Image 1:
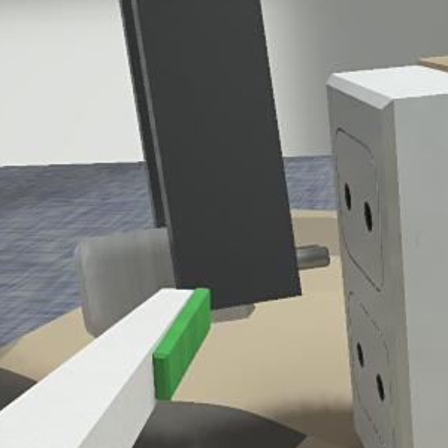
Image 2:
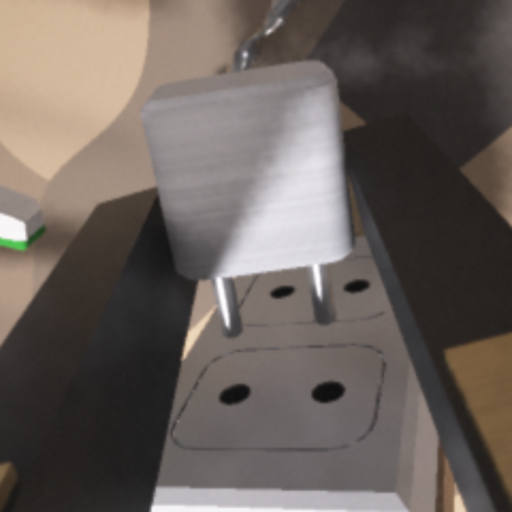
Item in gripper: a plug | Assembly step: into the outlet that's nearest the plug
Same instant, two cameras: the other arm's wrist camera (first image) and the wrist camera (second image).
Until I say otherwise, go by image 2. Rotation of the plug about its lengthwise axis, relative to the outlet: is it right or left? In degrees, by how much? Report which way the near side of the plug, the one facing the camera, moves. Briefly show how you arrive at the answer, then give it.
Across its tip, its midline runs from (222, 335) to (336, 319)
Matched to the outlet, that would run from (225, 327) to (335, 327)
So it's rolled about 15° right
Final answer: right, 15 degrees
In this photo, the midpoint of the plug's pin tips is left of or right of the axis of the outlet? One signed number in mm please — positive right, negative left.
+3.1
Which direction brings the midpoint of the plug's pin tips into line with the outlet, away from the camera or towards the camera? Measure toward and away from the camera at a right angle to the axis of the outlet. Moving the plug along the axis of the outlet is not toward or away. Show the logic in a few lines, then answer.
Image 2: tip at (279, 327), outlet at (280, 393)
Image 1: tip at (324, 254), outlet at (357, 206)
Let g be the gap along the axis, d the offset away from image 2's camera, and s the offset to the right in image 2
s ≈ 3.1 mm
In image 2 it looks 12.4 mm out along the axis: 0.82 g + 0.57 d - 0.01 s = 12.4
In image 1 it looks 9.7 mm across the axis (down is positive): 0.99 d + 0.12 s = 9.7
Solving: g = 8.6 mm, d = 9.4 mm
Final answer: towards
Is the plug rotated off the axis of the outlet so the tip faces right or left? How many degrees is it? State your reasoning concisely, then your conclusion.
Tip at (279, 327)
50 mm back along its center line: (237, 81)
If it were straight, that would be at (217, 85)
The difference has a component of 20.3 px right
At about 5.68 px/mm, that's 20.3 / 5.68 = 3.6 mm
Its tail end leans asin(3.6 / 50) = 4° that way, so its tip points left
Final answer: left, 4 degrees
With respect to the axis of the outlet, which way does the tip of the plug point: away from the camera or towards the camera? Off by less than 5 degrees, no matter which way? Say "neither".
neither
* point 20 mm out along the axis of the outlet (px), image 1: (268, 218)
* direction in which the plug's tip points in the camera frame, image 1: [0.98, -0.14, 0.15]
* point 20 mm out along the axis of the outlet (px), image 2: (256, 303)
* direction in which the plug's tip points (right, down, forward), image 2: [0.15, 0.92, 0.35]
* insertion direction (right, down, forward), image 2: [0.23, 0.91, 0.35]
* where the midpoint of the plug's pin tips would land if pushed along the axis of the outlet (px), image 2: (288, 362)
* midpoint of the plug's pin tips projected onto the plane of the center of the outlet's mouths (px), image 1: (361, 249)
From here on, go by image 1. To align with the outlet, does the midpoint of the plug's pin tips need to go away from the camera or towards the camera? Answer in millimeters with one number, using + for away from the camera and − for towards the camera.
-2.1
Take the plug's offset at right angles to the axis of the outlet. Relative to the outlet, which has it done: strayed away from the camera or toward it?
away
